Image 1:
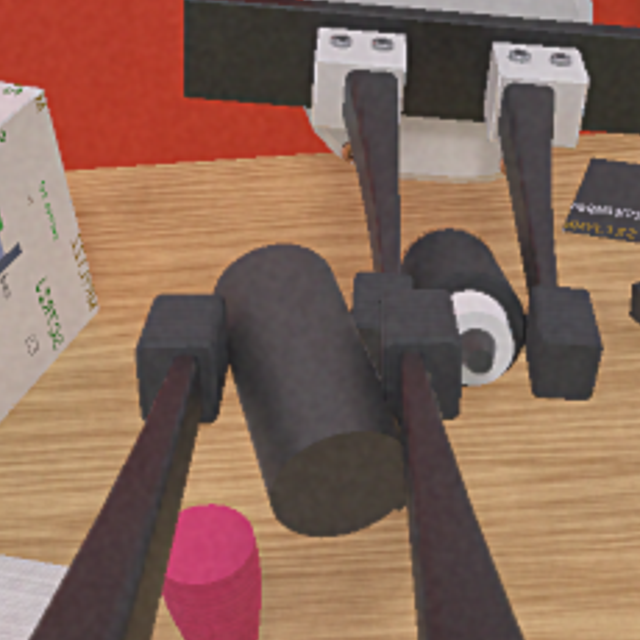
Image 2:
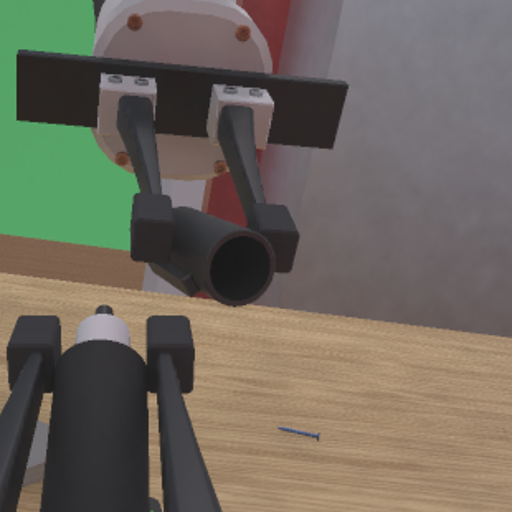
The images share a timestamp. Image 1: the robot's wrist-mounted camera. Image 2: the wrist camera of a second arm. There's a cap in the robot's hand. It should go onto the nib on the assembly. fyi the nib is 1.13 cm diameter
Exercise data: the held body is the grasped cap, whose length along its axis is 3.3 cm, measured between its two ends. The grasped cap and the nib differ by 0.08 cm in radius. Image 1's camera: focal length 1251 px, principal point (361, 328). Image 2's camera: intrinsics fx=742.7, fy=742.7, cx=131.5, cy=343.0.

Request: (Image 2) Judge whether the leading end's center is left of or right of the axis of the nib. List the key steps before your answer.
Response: Leading end at (240, 268), nib at (104, 311)
Gap along the axis ≈ 3.8 mm
Pushed straight on, it lands at (242, 281)
Its miss has a component of 139.7 px right
Scale that way ≈ 5.14 px/mm
Offset = 139.7 / 5.14 = 27.2 mm
Answer: right
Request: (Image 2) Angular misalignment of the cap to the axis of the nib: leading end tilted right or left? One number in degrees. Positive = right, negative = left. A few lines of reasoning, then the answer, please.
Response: Leading end at (240, 268)
30 mm back along its center line: (185, 241)
If it were straight, that would be at (226, 187)
The difference has a component of 43.1 px left
At about 4.4 px/mm, that's 43.1 / 4.4 = 9.8 mm
Its rear end leans asin(9.8 / 30) = 19° that way, so its leading end points right
Answer: +19
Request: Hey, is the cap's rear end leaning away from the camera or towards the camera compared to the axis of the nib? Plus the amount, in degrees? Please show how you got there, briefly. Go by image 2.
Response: Leading end at (240, 268)
30 mm back along its center line: (185, 241)
If it were straight, that would be at (226, 187)
The difference has a component of 41.8 px away from the camera
At about 3.7 px/mm, that's 41.8 / 3.7 = 11.3 mm
Its rear end leans asin(11.3 / 30) = 22° that way, so its leading end points towards the camera
Answer: away, 22°
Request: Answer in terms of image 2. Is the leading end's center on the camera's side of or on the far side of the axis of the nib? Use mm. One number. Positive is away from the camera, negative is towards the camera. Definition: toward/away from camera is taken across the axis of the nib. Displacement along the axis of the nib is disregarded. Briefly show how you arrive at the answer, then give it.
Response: Image 2: leading end at (240, 268), nib at (104, 311)
Image 1: leading end at (273, 294), nib at (480, 362)
Let g be the gap along the axis, d the offset away from image 2's camera, and s the offset to the right in image 2
s ≈ 27.2 mm
In image 2 it looks 9.5 mm out along the axis: 0.65 g - 0.75 d + 0.11 s = 9.5
In image 1 it looks -16.6 mm out along the axis: 0.29 g + 0.82 d - 0.49 s = -16.6
Solving: g = 3.8 mm, d = -5.3 mm
Answer: -5.3
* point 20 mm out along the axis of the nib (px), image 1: (498, 410)
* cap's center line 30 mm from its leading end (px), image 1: (336, 466)
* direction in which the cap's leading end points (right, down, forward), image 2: [0.29, 0.30, -0.91]
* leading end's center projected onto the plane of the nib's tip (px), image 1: (275, 287)
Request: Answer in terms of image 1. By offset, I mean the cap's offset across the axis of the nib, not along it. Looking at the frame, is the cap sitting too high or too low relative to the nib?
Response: Too high
